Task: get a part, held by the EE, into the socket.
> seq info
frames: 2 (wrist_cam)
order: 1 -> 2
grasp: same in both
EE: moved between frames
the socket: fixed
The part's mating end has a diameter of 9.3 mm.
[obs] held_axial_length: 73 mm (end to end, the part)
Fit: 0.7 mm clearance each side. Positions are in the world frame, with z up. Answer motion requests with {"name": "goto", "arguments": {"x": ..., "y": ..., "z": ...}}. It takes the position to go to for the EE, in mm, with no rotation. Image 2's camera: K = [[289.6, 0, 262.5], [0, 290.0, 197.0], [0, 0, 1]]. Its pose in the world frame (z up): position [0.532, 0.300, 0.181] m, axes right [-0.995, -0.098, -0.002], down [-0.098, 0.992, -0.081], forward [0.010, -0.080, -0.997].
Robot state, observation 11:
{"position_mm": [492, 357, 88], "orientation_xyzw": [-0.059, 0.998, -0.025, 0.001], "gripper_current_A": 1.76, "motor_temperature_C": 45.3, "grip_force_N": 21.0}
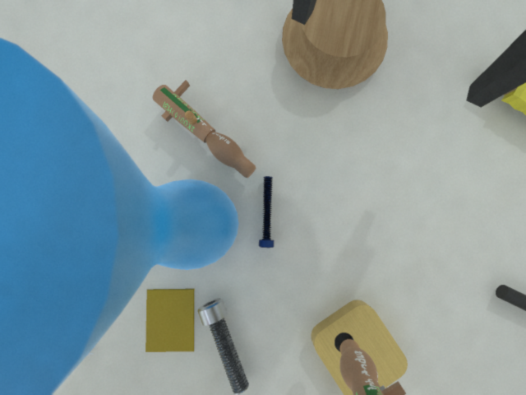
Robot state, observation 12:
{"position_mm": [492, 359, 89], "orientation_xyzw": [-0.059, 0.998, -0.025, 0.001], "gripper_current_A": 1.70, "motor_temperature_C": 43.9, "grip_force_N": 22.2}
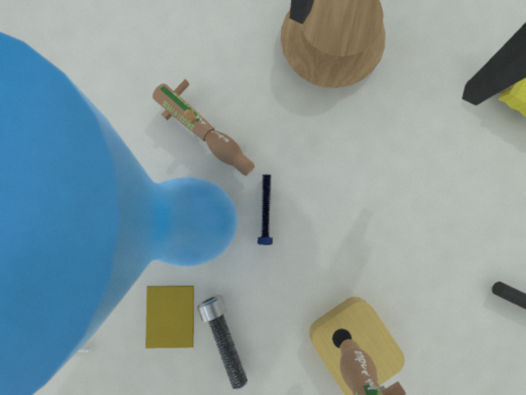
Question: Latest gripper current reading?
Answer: 1.70 A
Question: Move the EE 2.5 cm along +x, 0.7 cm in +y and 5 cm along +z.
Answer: {"name": "goto", "arguments": {"x": 517, "y": 366, "z": 139}}
